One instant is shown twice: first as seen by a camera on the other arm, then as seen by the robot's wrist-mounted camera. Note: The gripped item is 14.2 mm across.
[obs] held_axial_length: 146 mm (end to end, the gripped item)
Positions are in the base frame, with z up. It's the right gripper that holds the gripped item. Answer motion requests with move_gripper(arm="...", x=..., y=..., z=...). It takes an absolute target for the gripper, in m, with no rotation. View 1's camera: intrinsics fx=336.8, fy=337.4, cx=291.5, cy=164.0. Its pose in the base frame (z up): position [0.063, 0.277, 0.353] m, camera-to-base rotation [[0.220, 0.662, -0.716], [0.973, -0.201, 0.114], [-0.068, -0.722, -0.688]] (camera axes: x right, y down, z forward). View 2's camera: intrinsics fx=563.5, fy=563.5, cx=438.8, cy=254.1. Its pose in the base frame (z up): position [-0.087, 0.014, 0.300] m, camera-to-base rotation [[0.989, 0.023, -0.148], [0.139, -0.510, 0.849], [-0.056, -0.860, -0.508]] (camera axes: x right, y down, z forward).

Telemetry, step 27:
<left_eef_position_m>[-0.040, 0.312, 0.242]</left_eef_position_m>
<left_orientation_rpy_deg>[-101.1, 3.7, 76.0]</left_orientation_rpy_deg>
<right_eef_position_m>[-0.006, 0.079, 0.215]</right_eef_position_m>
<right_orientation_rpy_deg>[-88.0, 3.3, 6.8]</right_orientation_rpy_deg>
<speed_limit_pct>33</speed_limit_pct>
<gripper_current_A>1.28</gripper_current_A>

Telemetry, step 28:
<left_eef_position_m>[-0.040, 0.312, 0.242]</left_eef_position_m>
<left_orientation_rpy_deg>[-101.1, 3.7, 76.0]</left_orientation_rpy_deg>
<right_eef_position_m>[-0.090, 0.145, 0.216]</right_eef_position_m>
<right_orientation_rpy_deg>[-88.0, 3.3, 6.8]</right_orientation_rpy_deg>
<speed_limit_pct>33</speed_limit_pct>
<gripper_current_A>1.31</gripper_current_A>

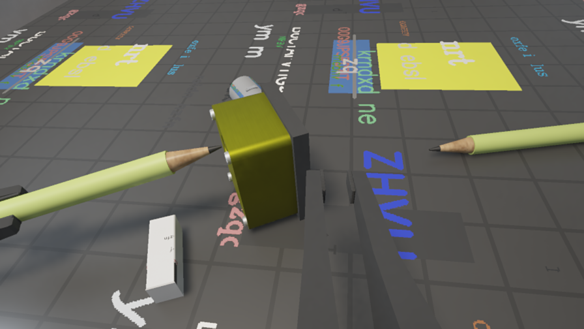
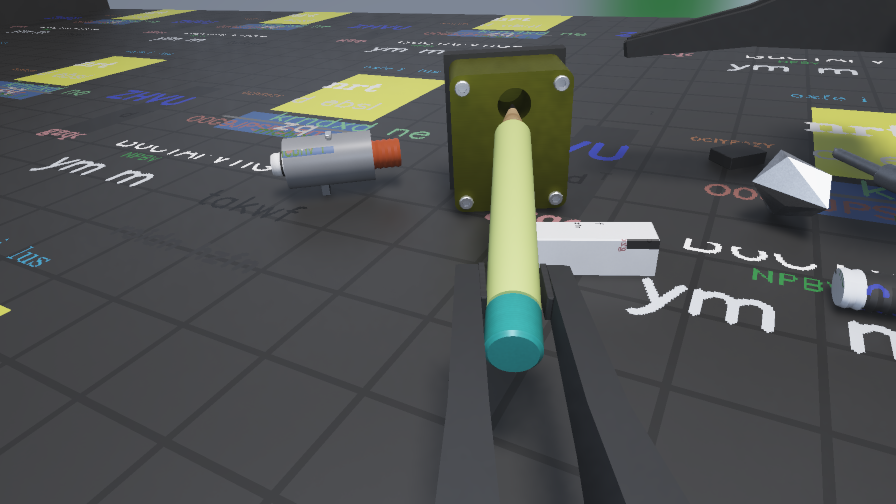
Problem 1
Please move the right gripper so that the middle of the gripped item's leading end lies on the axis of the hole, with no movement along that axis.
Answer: move_gripper(arm="right", x=-0.089, y=0.145, z=0.216)
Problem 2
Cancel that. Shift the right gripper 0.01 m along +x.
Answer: move_gripper(arm="right", x=-0.080, y=0.145, z=0.216)
